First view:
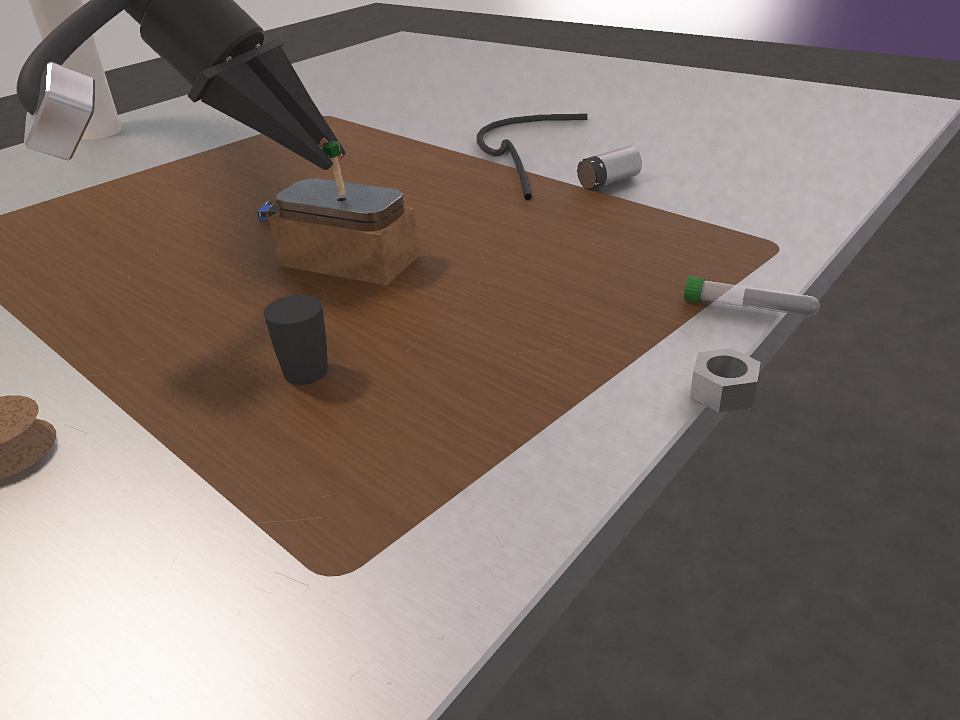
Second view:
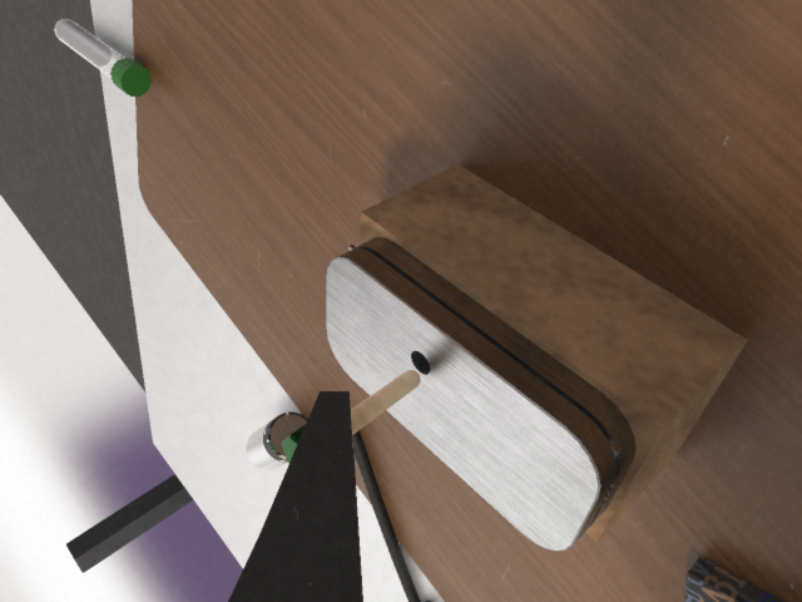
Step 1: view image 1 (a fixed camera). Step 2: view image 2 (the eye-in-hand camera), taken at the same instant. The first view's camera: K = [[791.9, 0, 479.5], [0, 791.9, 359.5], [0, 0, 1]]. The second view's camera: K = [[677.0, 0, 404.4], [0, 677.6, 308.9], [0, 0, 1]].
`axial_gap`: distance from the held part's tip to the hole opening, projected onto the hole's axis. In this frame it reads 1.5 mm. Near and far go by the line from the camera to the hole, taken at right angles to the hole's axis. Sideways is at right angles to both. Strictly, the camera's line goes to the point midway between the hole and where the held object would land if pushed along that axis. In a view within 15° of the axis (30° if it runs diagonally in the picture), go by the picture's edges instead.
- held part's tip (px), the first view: (342, 195)
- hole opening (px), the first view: (341, 199)
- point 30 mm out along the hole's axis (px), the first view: (335, 156)
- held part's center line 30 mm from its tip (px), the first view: (332, 154)
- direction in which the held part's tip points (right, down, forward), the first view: [0.12, 0.80, 0.59]
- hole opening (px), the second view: (420, 362)
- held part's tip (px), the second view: (417, 375)
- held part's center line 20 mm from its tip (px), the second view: (357, 418)
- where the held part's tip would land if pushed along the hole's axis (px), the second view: (421, 372)
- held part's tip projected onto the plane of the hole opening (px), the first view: (343, 198)

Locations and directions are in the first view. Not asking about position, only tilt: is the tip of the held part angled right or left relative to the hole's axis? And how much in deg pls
right, 5 deg

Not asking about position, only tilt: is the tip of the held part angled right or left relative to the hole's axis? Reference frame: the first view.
right

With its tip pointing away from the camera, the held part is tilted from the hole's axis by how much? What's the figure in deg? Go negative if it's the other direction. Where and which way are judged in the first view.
1

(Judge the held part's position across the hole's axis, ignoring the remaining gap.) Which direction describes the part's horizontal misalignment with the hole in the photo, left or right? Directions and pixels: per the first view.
Right

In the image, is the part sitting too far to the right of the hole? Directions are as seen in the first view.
Yes

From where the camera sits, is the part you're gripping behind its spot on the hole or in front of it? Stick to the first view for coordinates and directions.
Behind

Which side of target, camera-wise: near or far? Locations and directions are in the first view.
Far.

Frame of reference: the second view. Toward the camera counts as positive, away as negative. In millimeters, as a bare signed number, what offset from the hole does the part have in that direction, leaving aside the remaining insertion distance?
-2.1
